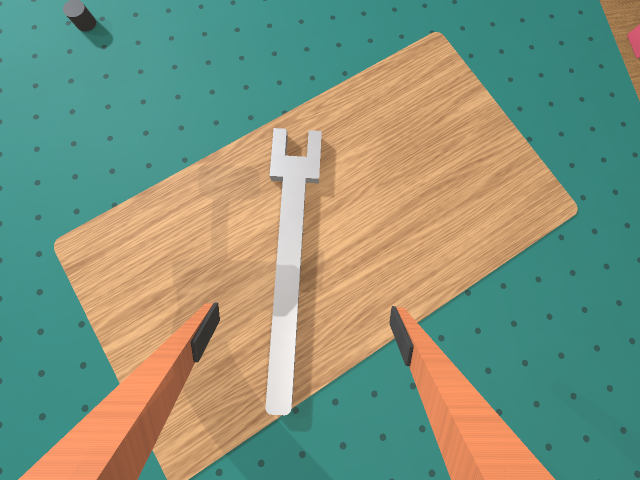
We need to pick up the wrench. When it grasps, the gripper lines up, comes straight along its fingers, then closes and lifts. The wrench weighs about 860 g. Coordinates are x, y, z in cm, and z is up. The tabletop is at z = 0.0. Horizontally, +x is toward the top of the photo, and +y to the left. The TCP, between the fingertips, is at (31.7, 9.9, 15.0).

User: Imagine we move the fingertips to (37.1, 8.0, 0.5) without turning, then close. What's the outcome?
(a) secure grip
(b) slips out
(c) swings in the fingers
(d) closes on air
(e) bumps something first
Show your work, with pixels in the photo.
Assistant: Open fingertips: (284, 247) and (369, 249)
Their height above the table: 0.5 cm
Way in: a finger hits the wrench at (282, 257).
Answer: e

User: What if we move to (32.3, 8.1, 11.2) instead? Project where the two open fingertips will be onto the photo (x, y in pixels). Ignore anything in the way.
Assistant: (265, 297) and (401, 300)

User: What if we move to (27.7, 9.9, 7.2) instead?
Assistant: (248, 357) and (365, 359)

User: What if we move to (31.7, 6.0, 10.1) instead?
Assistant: (299, 305) and (427, 308)

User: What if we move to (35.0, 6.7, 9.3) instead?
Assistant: (290, 259) and (410, 262)

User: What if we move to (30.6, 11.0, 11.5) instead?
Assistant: (218, 323) and (358, 326)

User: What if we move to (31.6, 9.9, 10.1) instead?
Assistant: (242, 307) and (371, 309)

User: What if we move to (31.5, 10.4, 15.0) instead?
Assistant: (209, 315) and (380, 318)
